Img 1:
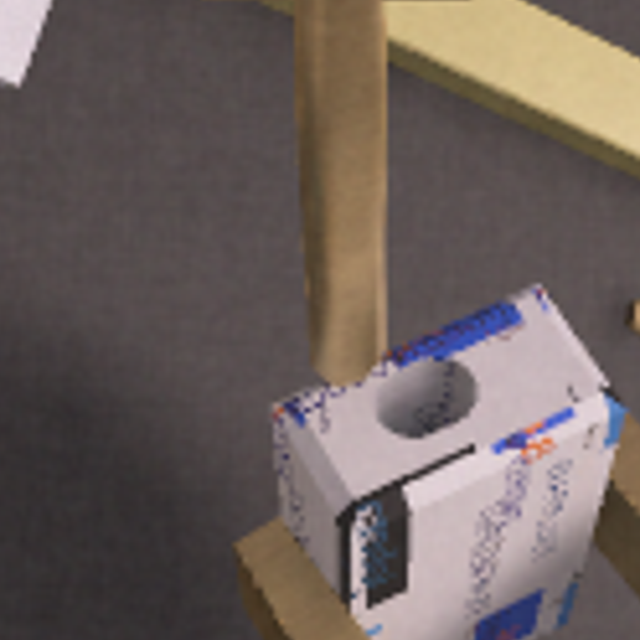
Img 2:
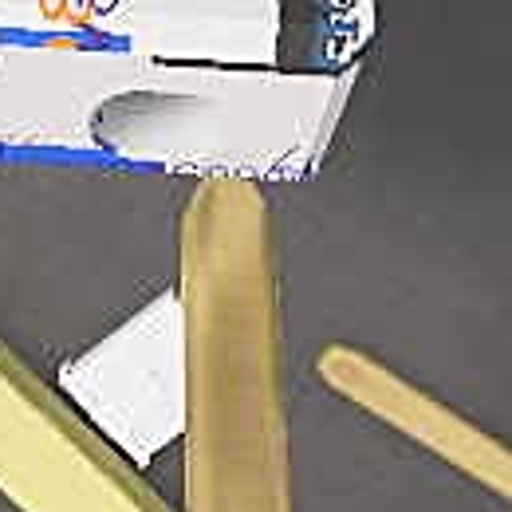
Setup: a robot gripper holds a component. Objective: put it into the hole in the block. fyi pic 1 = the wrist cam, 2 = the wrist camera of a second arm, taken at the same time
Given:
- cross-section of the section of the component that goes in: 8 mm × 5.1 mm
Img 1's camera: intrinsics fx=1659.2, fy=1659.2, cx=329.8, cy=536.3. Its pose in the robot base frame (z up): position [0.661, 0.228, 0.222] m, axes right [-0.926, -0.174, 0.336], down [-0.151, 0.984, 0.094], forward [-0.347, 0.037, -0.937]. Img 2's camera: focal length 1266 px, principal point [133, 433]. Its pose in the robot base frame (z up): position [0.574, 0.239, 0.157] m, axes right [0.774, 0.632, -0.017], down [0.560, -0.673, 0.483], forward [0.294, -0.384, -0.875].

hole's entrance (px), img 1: [425, 396]
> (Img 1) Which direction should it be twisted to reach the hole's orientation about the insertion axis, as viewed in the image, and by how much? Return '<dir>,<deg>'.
counterclockwise,8
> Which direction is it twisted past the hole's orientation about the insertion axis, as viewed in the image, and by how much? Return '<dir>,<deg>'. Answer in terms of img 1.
clockwise,8
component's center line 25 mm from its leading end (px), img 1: [344, 233]
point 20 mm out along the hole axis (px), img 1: [431, 290]
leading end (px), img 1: [347, 373]
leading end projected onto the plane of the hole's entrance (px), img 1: [347, 379]
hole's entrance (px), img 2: [160, 127]
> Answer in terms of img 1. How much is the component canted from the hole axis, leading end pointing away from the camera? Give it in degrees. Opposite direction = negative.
0
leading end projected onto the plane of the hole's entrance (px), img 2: [226, 176]
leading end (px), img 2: [226, 187]
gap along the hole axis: 1.1 mm
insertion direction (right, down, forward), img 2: [0.00, -0.92, 0.40]
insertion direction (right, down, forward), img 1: [0.02, 0.44, 0.90]
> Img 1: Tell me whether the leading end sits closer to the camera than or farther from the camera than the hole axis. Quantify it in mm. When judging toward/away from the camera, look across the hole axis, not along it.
2.1 mm farther
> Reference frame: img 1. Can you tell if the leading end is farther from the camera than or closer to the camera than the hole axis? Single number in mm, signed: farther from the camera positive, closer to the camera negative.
2.1
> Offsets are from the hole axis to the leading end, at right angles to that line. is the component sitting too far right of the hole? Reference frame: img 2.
yes
